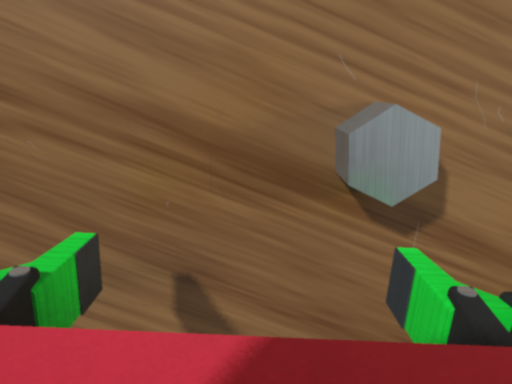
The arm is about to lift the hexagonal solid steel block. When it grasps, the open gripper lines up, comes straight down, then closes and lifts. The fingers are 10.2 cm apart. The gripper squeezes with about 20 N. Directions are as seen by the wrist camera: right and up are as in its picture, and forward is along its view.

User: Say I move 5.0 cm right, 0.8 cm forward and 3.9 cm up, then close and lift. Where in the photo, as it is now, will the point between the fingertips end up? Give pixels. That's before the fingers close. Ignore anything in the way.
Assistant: [381, 159]

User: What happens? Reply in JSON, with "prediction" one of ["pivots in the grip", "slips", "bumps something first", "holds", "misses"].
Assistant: {"prediction": "holds"}
